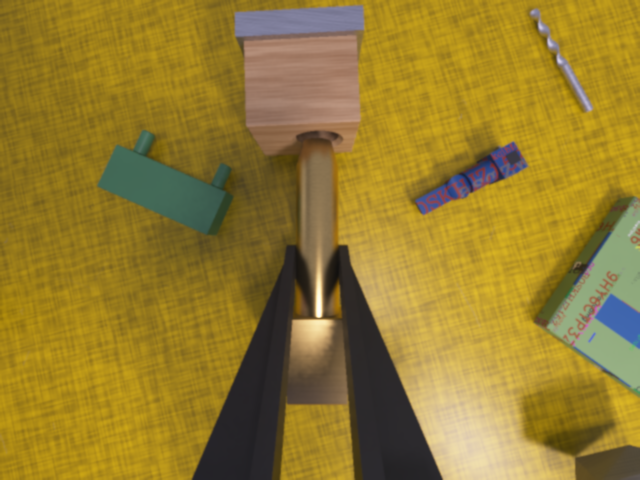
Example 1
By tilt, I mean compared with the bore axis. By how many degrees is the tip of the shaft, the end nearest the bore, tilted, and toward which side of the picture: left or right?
2° to the right

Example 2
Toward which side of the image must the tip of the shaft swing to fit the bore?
Left
